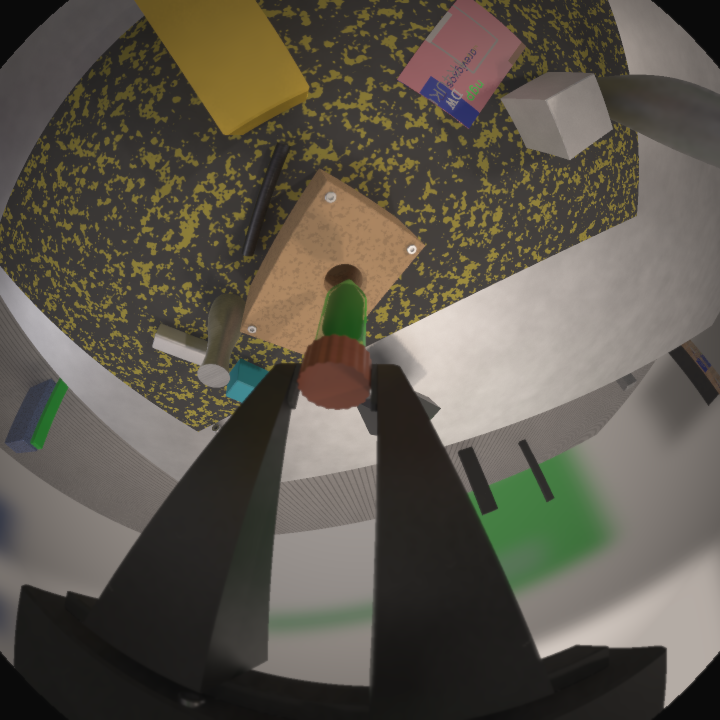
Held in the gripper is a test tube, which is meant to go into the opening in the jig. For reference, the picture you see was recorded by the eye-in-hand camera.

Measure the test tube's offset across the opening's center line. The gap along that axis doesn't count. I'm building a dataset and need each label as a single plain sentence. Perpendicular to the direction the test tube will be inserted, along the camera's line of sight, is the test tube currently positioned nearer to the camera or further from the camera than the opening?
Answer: It is positioned nearer to the camera.

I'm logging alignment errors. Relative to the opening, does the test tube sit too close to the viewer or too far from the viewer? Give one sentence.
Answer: It sits too close to the viewer.

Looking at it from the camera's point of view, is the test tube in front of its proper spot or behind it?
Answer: front

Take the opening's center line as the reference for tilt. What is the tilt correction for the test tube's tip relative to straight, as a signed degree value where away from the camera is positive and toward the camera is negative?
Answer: -4°

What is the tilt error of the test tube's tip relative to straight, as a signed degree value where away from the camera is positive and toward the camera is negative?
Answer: +4°

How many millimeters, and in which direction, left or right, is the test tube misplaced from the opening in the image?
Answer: 2.1 mm, right

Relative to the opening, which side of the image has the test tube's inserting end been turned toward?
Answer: Right

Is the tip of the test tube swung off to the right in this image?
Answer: Yes.
